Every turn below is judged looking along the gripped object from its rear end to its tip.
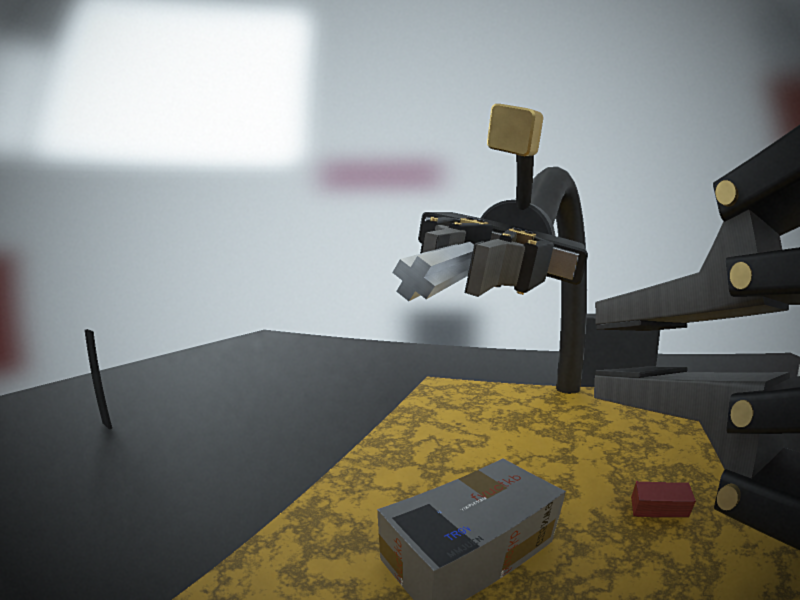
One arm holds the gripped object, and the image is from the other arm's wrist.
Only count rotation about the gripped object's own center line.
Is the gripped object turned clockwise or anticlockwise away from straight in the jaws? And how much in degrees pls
22° anticlockwise
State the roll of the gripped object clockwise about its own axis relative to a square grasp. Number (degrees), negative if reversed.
-22
